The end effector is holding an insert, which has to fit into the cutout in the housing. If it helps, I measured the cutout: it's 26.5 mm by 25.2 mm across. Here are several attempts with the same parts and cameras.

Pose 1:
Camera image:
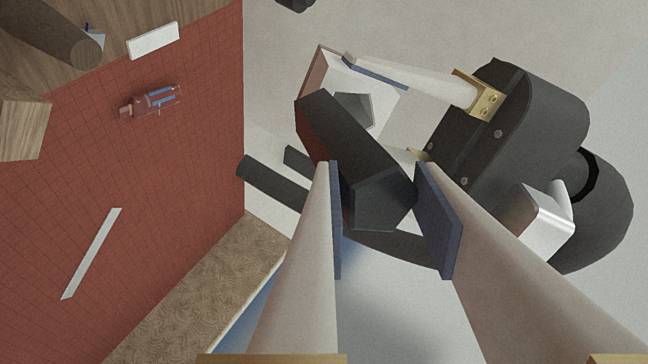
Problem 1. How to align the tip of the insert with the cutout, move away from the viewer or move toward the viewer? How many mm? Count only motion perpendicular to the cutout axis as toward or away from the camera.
Away, 8.0 mm

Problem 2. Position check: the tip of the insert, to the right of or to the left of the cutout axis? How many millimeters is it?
Left, 14.7 mm

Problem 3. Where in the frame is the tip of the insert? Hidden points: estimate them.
(315, 113)

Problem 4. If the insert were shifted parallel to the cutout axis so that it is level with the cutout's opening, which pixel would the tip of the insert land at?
(315, 111)

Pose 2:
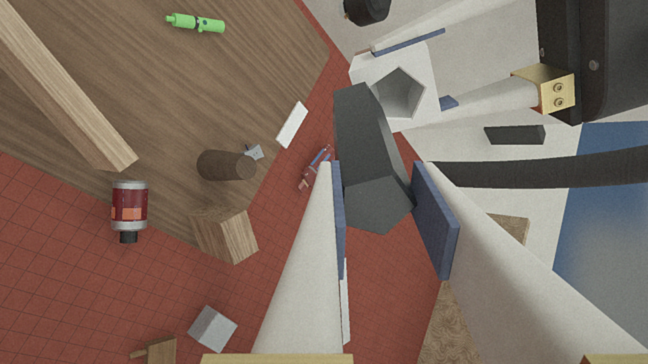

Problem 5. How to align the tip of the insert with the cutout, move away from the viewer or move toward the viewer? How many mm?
Toward, 2.2 mm

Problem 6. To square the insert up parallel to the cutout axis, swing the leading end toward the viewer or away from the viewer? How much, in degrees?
Away, 2.7°

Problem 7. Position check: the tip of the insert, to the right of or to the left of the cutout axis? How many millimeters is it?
Left, 19.6 mm

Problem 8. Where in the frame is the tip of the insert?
(354, 105)

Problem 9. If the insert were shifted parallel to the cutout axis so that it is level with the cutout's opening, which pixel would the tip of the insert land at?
(356, 99)

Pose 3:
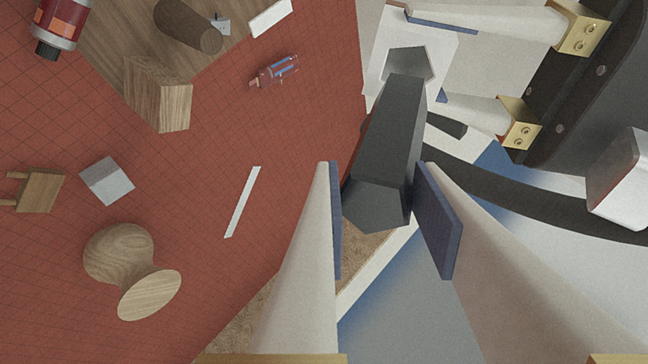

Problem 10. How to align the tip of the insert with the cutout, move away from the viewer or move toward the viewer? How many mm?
Toward, 3.8 mm

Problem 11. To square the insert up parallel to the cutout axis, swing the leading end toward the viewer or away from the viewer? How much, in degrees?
Toward, 1.5°

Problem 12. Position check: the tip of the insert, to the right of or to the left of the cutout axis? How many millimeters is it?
Left, 0.7 mm

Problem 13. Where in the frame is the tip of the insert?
(403, 96)

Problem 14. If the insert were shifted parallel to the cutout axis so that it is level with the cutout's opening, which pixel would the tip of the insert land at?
(404, 77)

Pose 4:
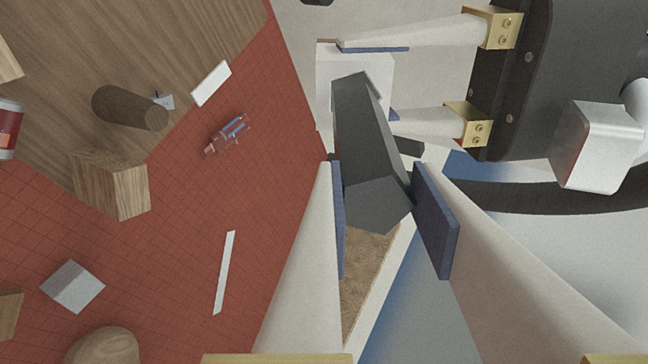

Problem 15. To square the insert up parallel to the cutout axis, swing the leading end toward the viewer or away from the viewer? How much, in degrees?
Toward, 0.1°

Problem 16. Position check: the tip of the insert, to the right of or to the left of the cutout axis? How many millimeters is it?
Left, 0.1 mm

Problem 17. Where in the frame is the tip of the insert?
(354, 106)

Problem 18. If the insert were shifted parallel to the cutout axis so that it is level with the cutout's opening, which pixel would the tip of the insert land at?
(352, 97)

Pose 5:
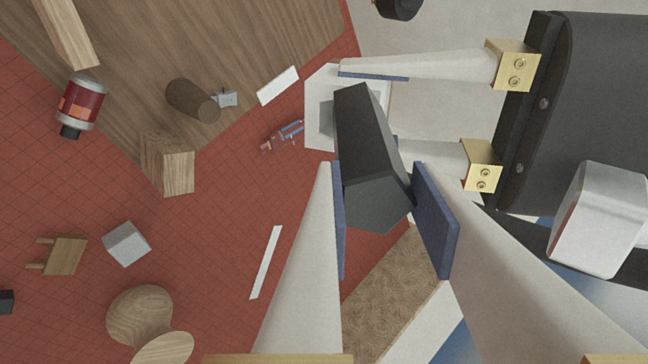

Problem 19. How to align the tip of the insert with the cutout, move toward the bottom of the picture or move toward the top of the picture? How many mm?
Down, 10.2 mm

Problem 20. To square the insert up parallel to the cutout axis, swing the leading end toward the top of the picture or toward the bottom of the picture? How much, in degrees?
Down, 1.0°

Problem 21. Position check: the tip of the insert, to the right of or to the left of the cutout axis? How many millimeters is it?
Right, 8.1 mm

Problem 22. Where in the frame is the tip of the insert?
(354, 105)

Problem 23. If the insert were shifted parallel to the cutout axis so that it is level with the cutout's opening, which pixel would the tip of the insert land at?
(356, 103)

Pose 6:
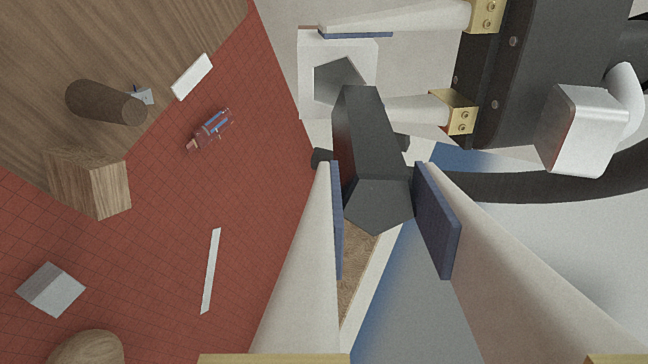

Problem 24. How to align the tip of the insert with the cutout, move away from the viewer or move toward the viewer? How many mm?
Toward, 9.3 mm

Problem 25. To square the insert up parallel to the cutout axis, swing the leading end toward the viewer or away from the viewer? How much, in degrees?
Toward, 1.3°

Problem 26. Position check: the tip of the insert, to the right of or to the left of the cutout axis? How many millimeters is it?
Right, 6.5 mm

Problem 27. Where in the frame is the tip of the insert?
(357, 105)

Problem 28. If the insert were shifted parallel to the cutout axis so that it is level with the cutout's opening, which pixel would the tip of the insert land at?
(354, 97)

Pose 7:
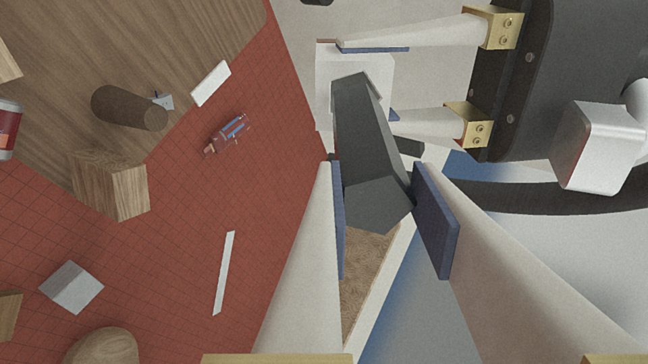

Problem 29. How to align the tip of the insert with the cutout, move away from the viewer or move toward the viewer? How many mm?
0.0 mm

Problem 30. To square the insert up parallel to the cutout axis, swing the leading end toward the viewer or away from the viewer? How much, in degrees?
0.0°

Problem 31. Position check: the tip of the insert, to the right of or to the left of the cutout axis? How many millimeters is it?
0.0 mm

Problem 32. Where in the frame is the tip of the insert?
(354, 105)

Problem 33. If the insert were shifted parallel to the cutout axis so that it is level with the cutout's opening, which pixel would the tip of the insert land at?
(353, 98)
